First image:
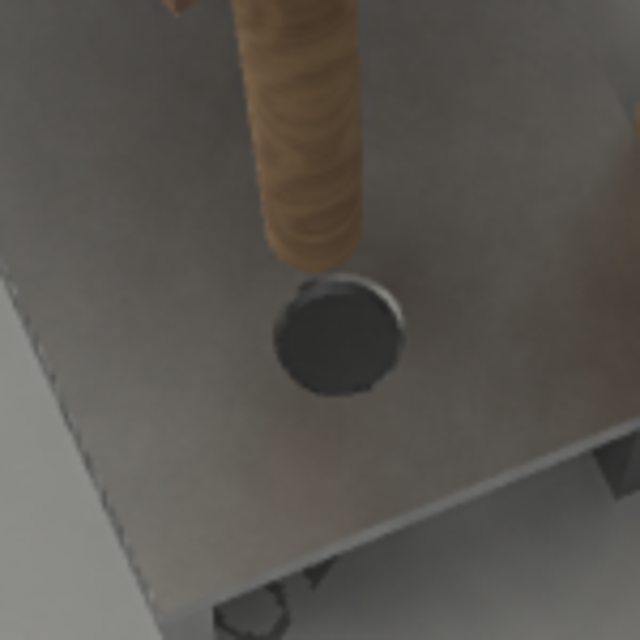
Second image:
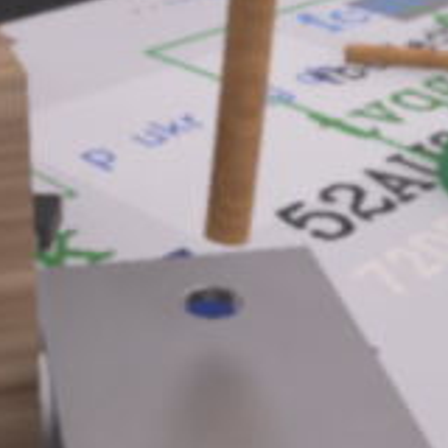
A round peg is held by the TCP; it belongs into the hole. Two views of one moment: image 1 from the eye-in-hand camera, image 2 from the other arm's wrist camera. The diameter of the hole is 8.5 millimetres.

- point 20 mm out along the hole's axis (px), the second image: (217,176)
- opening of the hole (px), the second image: (211,301)
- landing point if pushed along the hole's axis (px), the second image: (222,311)
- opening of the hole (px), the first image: (339,335)
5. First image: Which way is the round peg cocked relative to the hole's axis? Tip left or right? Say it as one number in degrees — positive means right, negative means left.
+2
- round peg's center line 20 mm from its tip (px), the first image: (305,116)
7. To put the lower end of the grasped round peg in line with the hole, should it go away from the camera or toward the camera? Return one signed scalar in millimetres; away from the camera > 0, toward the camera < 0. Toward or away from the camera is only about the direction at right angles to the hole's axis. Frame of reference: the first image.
-2.1
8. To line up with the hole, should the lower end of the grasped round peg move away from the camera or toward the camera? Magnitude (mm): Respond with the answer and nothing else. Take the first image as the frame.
toward, 2.1 mm
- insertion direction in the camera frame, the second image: [0.04, 0.88, 0.47]
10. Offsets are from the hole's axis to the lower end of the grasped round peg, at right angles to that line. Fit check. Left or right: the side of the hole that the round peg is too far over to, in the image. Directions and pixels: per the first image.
Left
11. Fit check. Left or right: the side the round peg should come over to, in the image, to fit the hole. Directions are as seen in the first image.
Right
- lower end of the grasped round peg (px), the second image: (226,237)
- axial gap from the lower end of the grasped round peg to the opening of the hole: 11.9 mm
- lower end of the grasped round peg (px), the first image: (314,223)
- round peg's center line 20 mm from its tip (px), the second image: (242,95)
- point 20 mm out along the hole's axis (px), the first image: (348,195)
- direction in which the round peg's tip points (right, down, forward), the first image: [0.06, 0.03, 1.00]
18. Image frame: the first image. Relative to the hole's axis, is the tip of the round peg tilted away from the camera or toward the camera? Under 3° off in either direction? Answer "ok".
away
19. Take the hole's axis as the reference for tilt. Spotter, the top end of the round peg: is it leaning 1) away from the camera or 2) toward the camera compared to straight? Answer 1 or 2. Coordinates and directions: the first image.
2
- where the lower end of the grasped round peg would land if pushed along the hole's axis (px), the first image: (311,305)
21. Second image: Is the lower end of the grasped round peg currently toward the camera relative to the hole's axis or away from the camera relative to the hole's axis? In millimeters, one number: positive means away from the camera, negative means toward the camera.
-2.5
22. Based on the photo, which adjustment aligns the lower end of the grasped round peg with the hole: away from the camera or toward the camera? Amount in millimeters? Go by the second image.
away, 2.5 mm
